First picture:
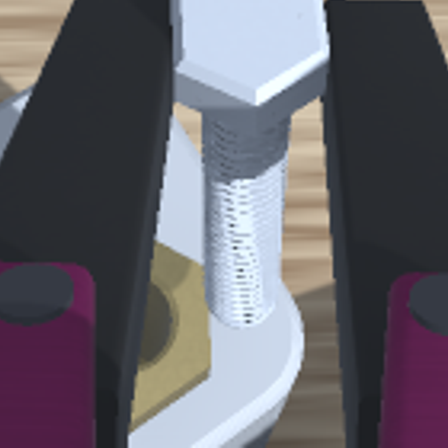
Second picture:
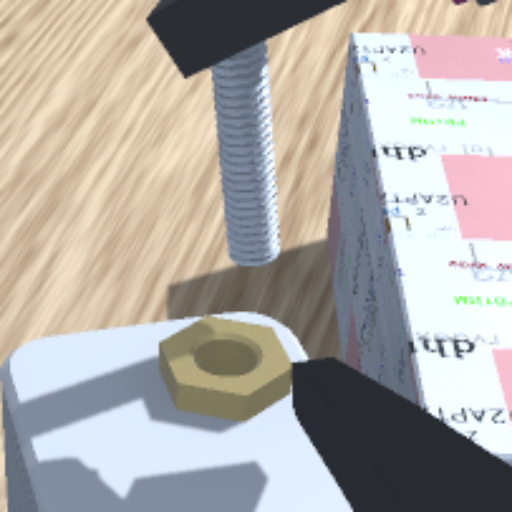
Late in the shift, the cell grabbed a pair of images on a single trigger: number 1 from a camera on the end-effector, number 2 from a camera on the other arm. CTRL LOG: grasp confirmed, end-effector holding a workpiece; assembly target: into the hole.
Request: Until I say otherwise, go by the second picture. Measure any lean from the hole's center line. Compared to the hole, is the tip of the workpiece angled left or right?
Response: Right.

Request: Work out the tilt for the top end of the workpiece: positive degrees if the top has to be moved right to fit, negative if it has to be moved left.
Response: +7°

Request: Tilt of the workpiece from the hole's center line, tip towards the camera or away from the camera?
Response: away

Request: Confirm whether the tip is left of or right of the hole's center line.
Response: right

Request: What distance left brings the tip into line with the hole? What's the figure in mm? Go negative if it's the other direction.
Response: 3.0

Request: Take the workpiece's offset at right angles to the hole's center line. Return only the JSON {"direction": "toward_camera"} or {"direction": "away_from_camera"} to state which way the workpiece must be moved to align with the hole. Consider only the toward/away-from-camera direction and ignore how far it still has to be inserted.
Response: {"direction": "toward_camera"}

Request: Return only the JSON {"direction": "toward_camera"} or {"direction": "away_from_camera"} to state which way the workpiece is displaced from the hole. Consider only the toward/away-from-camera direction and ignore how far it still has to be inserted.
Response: {"direction": "away_from_camera"}
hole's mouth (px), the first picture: (129, 319)
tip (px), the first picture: (241, 291)
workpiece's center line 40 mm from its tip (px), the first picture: (247, 85)
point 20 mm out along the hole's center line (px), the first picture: (134, 257)
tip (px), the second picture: (253, 252)
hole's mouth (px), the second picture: (226, 354)
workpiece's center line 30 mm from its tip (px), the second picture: (239, 69)
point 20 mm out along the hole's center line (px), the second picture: (234, 238)
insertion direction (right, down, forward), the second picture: [-0.02, 0.77, 0.64]
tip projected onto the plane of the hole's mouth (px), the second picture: (249, 313)
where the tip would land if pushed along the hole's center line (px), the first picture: (232, 323)

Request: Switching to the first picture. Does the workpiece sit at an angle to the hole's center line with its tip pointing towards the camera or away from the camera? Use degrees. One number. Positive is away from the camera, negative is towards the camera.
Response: -6

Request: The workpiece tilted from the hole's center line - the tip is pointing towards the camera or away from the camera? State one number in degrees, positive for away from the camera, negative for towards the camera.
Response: -6
